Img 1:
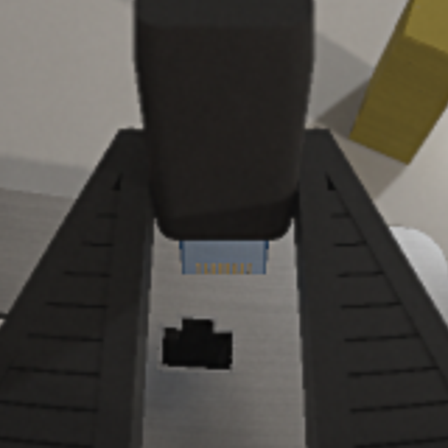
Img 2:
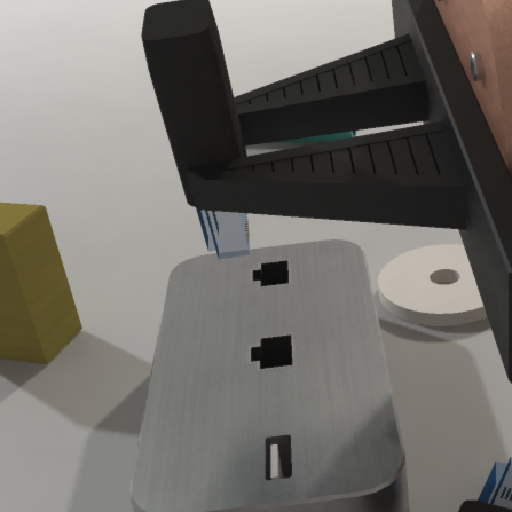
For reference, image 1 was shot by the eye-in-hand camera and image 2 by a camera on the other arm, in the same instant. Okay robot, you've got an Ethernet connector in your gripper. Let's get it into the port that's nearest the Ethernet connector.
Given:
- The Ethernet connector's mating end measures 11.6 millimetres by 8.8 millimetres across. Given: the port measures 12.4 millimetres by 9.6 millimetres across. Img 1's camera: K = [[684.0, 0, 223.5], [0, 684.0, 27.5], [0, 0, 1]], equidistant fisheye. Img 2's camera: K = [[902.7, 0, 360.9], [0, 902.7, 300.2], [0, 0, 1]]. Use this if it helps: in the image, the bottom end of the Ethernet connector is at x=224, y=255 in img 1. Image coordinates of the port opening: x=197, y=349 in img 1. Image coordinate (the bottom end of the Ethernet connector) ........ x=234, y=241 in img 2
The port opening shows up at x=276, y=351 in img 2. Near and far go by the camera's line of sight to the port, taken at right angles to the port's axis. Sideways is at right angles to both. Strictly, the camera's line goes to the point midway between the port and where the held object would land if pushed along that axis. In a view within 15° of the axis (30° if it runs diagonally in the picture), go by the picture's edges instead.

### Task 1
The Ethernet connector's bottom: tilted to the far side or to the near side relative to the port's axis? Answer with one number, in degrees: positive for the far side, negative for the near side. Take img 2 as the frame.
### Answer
9
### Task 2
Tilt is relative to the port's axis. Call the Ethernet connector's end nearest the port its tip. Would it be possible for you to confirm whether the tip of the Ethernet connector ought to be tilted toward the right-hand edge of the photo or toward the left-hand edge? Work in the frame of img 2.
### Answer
It ought to be tilted toward the left-hand edge.
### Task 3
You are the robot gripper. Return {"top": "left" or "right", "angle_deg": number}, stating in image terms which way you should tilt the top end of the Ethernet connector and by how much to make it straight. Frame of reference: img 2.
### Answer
{"top": "right", "angle_deg": 3}
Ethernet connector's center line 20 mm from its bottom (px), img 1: x=224, y=178
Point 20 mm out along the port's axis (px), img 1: x=214, y=310
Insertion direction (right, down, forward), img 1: [-0.17, 0.69, 0.70]
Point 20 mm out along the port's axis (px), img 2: x=263, y=277
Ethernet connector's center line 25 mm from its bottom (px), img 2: x=208, y=140
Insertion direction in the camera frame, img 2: [0.09, 0.84, 0.53]
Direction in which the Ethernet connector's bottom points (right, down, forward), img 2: [0.11, 0.74, 0.66]
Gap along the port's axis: 30.0 mm
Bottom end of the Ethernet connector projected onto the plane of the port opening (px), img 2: x=255, y=355
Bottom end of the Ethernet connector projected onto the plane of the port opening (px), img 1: x=196, y=323
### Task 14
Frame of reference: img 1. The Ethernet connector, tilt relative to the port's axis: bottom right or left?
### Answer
Right
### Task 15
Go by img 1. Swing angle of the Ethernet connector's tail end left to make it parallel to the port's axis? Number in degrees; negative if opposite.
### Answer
-10
